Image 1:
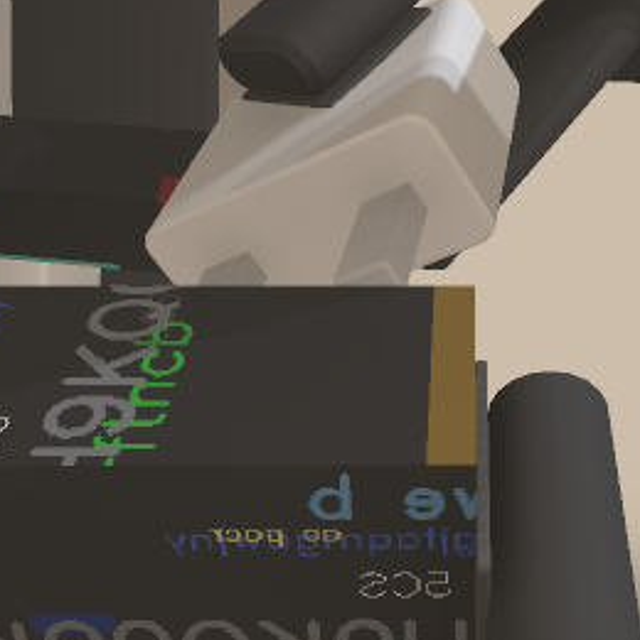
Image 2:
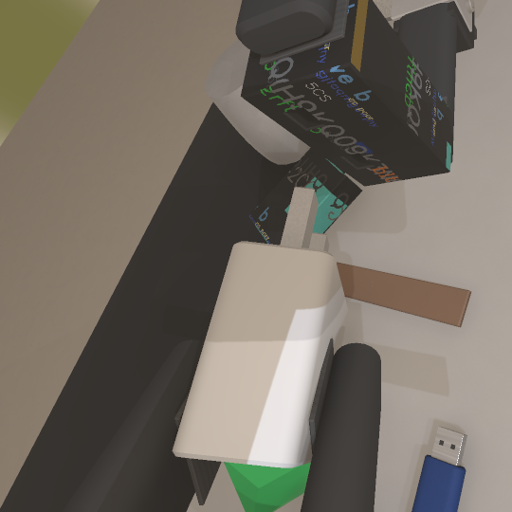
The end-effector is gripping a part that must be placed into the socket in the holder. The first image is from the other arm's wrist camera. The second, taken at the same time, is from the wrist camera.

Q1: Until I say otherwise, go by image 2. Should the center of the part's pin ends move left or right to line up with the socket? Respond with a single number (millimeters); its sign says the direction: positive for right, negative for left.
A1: 2
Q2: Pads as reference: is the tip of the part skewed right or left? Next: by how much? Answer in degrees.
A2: Right, 5 degrees
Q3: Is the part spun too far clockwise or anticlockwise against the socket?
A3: clockwise
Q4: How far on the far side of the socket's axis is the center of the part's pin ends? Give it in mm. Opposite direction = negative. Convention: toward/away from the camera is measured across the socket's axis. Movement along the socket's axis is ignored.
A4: -2
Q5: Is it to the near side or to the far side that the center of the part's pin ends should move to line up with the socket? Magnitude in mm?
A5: Far side, 2 mm
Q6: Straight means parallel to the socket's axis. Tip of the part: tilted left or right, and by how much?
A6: Right by 4°
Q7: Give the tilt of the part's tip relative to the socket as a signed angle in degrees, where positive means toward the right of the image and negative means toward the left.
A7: +4°
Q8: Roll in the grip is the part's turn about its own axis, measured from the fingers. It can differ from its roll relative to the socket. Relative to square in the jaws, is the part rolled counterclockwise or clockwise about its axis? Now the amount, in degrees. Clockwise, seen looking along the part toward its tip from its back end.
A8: Clockwise, 2 degrees
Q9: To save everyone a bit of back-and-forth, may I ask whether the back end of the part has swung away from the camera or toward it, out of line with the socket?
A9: Toward
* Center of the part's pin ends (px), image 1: (279, 322)
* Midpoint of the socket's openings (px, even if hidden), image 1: (210, 474)
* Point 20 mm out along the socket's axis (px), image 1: (248, 328)
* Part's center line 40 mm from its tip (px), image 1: (358, 130)
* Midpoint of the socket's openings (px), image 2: (333, 142)
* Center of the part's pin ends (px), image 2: (314, 217)
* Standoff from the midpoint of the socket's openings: 21 mm
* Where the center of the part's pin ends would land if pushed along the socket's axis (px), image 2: (325, 136)
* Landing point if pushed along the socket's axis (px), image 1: (245, 475)
